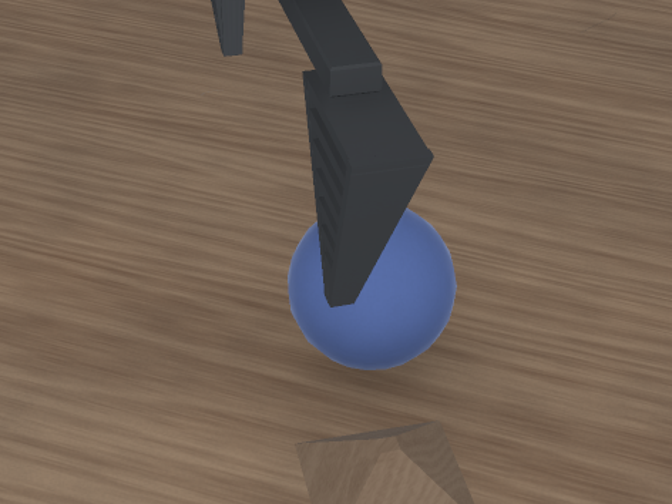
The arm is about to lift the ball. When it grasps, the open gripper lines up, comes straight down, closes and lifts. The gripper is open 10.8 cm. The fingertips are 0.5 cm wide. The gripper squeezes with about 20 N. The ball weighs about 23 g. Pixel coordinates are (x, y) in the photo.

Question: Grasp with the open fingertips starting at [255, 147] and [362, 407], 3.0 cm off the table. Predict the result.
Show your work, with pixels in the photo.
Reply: Way in: clear.
The fingers overlap it by 0.5 cm from their tips.
They only catch its edge, so the first finger pushes it aside.
Answer: A finger catches its edge, and pushes it aside.
